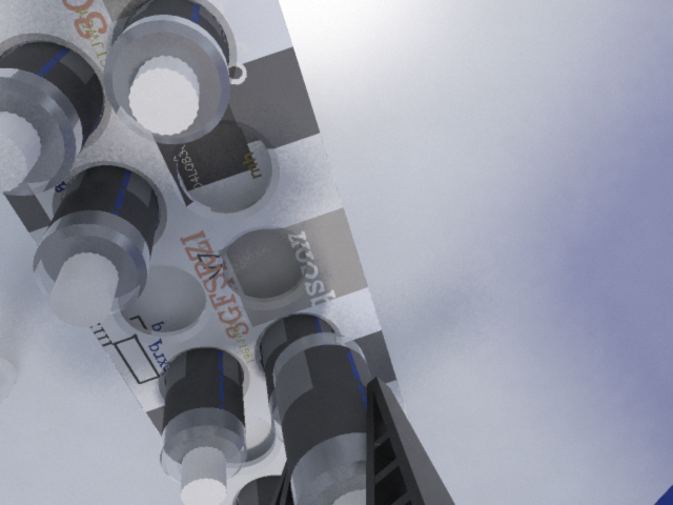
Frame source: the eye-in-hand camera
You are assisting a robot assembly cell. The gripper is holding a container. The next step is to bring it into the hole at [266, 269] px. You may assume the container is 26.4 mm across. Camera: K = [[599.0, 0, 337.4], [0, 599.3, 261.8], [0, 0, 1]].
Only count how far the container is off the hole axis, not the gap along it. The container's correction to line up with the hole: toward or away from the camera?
Toward
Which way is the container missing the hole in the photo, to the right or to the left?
It's missing it to the right.
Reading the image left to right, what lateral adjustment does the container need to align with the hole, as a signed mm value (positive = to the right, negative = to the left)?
-9.7 mm
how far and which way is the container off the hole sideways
9.7 mm right
